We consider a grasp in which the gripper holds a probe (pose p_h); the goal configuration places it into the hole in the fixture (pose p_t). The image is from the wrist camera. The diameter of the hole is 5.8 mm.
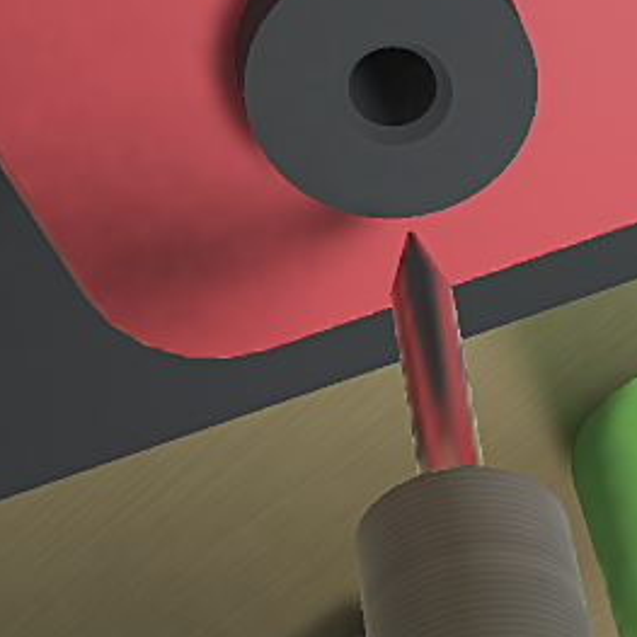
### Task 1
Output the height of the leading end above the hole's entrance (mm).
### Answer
0.2

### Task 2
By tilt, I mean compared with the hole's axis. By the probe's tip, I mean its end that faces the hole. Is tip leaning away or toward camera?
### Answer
toward

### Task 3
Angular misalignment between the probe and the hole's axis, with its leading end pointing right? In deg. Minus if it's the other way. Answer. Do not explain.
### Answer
+6

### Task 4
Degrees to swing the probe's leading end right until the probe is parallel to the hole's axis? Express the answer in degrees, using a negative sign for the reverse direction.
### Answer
-6

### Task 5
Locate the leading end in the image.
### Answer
(411, 234)

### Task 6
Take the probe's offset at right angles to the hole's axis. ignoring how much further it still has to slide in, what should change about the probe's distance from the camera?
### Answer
make it closer

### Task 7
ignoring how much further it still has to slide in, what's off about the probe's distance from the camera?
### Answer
it's too far

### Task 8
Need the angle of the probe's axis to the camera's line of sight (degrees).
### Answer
40

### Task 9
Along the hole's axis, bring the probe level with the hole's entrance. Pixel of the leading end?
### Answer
(410, 232)

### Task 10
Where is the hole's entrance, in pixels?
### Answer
(395, 94)

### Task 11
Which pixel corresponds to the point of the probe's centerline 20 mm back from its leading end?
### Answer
(446, 441)

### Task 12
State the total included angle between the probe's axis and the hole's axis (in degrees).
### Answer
7
